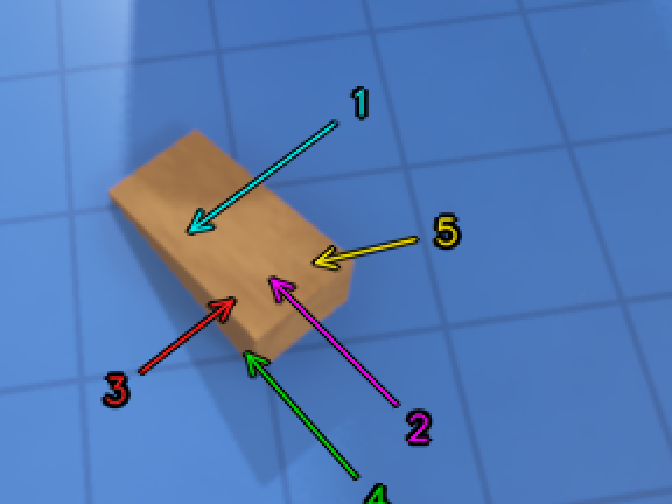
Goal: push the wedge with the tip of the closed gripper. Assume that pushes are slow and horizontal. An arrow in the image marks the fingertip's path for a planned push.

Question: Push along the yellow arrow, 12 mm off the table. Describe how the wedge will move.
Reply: It slides, and turns clockwise by about 10° (seen from above).

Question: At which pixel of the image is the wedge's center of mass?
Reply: [243, 255]

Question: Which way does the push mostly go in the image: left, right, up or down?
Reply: left

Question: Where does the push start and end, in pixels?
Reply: From [415, 239] to [316, 262]
